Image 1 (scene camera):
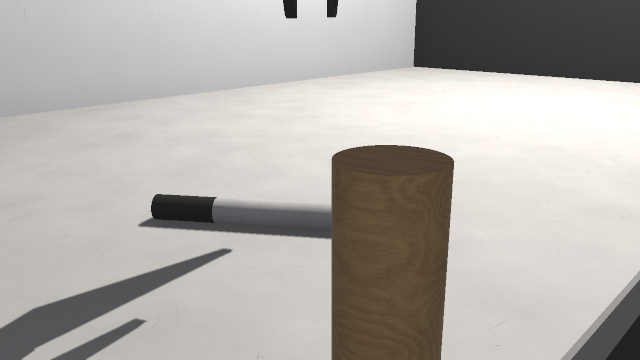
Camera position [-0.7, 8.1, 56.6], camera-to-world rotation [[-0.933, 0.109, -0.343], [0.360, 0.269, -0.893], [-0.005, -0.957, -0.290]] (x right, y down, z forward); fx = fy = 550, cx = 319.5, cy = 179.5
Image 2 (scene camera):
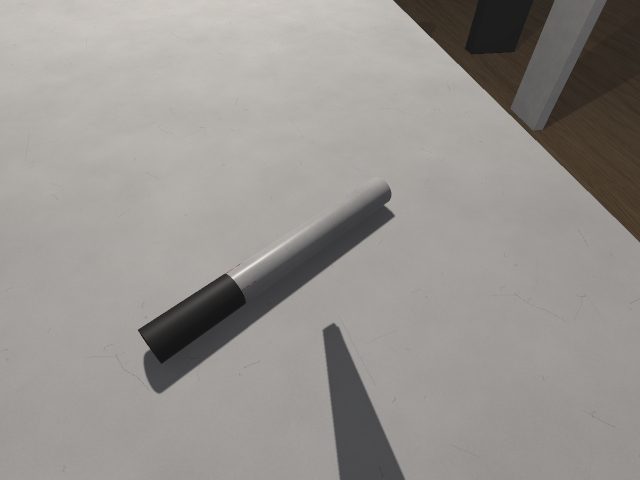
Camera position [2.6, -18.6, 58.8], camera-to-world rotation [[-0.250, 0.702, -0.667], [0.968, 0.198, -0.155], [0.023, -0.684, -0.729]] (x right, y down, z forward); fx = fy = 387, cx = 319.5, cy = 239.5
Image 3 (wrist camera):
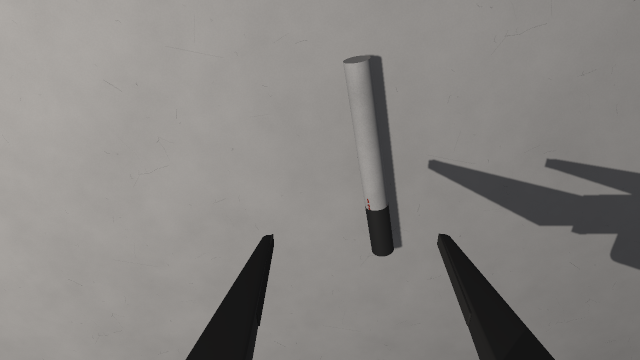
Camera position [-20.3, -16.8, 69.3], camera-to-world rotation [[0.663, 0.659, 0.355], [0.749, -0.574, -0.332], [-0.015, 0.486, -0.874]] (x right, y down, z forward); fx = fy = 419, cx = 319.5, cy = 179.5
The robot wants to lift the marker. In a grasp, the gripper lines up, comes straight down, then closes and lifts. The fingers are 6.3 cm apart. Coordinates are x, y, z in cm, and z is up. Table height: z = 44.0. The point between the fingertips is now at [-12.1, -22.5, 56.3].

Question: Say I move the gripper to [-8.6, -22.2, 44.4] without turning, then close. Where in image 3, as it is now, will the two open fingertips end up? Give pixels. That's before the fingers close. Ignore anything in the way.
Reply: [333, 160] and [429, 159]

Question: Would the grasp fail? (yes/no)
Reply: no
